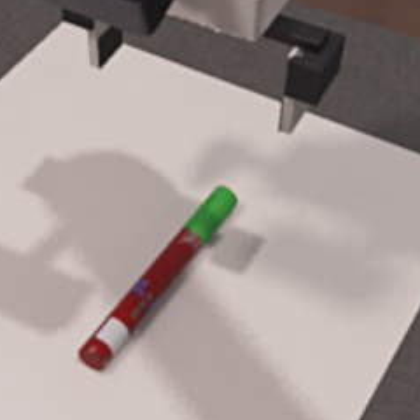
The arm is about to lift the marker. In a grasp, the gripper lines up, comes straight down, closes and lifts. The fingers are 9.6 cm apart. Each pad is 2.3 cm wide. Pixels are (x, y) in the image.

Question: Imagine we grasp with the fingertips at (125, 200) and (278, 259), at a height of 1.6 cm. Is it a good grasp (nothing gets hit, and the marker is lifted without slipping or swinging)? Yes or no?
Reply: No
